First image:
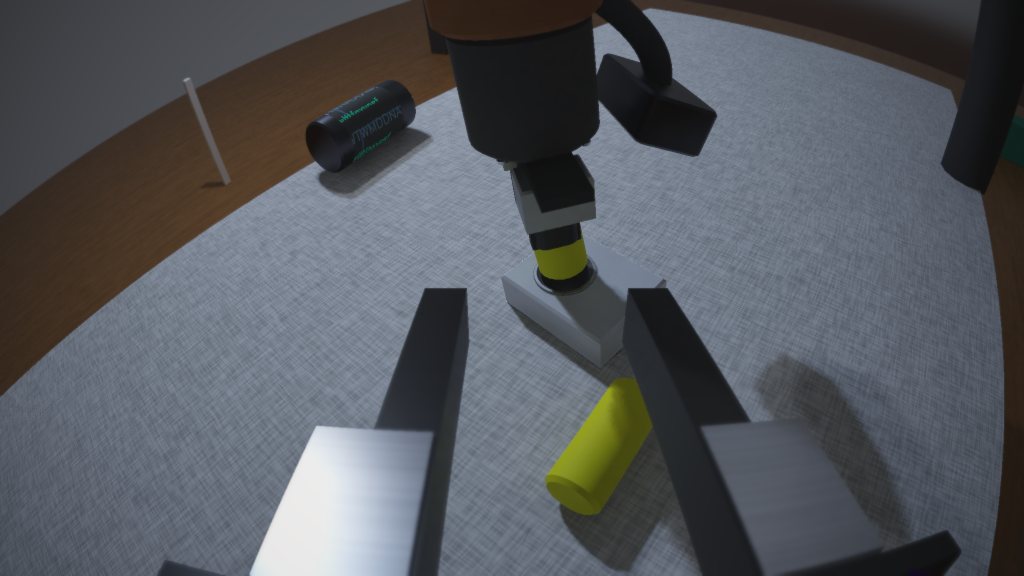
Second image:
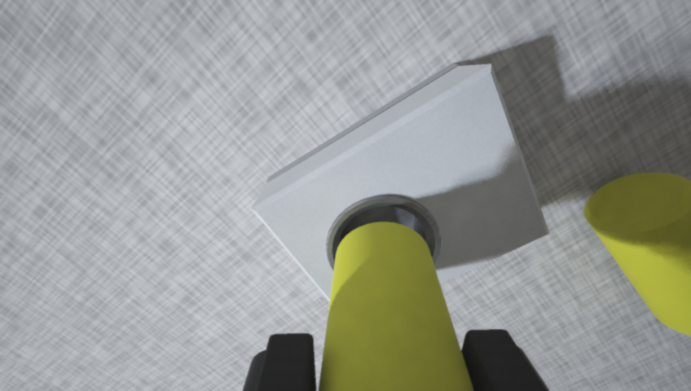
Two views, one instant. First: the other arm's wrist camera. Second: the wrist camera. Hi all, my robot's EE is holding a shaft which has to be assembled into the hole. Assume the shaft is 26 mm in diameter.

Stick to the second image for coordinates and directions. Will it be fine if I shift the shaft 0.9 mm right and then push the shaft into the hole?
No. Swing the shaft's back end 6° right and 4° closer to the camera, pivoting on its tip. Then make that move, and slide it straight in.
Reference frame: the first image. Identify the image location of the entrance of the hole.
(564, 270)
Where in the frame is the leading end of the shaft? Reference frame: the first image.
(563, 265)
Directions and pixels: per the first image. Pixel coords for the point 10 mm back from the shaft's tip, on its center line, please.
(560, 250)
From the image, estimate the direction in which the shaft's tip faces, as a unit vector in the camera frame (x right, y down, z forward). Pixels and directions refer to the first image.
[0.25, 0.71, 0.66]
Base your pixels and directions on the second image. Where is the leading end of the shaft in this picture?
(381, 256)
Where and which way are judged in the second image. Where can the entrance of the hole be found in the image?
(383, 249)
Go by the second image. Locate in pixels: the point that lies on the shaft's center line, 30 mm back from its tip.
(390, 360)
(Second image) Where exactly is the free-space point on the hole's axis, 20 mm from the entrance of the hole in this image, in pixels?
(396, 299)
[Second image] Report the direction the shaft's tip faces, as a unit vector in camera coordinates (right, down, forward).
[0.05, -0.49, 0.87]
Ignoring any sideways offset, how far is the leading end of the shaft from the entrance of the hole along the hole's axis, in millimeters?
3.1 mm
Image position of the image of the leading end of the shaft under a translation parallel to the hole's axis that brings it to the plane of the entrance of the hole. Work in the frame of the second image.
(380, 249)
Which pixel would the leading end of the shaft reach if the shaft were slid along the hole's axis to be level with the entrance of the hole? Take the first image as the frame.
(564, 269)
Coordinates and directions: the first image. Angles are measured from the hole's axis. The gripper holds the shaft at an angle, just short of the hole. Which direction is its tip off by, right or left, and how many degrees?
Right, 6 degrees
